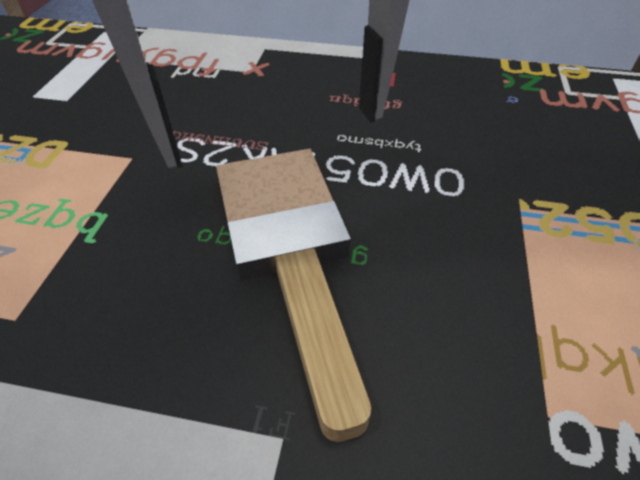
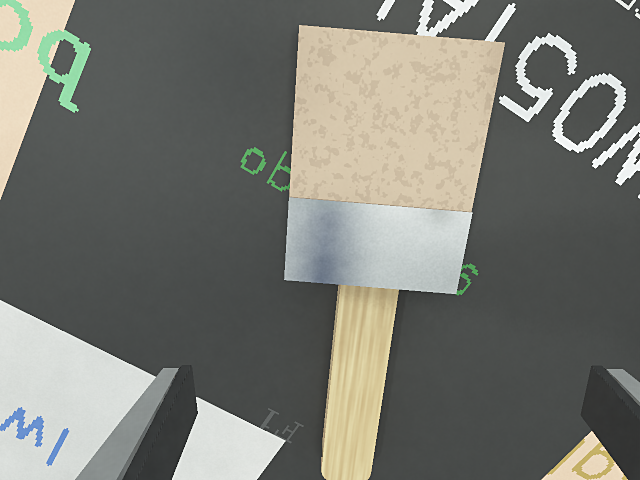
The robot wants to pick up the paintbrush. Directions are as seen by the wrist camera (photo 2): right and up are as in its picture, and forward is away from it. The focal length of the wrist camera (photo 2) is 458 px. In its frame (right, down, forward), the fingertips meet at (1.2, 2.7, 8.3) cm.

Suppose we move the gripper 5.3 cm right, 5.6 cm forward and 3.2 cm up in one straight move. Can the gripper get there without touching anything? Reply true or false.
false

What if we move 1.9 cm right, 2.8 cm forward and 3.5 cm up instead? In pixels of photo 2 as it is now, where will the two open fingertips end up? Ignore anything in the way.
(305, 206) and (597, 204)
